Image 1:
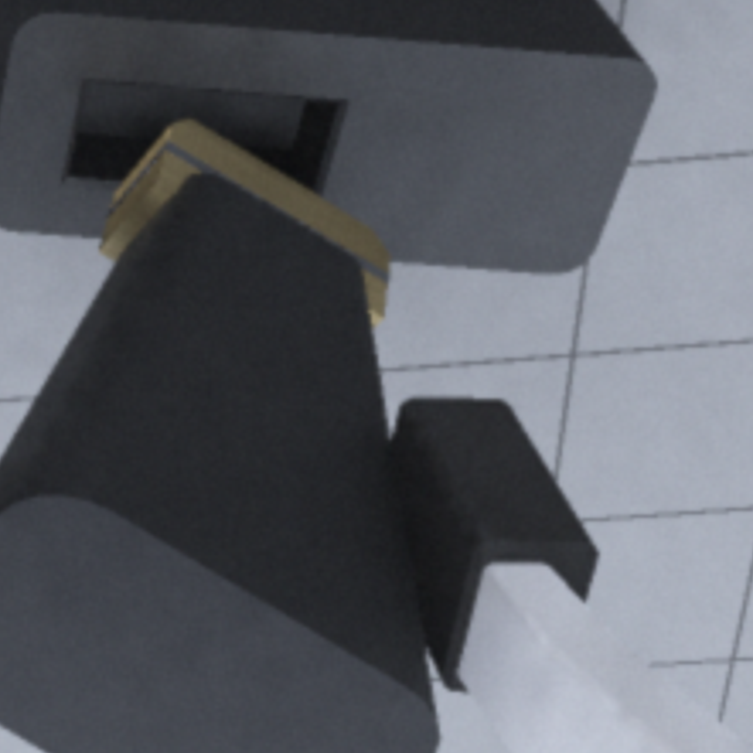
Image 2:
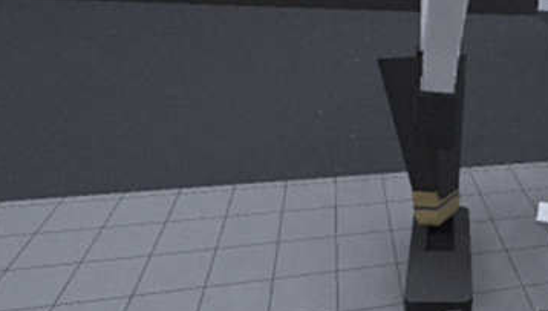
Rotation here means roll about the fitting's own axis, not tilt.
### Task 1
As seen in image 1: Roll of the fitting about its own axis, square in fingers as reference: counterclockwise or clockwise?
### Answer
clockwise
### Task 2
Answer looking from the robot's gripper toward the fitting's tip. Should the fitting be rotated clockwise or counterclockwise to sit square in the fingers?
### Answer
counterclockwise
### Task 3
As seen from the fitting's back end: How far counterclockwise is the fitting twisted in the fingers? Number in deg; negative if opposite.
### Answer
-24.7
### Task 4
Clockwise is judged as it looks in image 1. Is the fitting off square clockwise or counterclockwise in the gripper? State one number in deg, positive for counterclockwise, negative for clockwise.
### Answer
-24.7
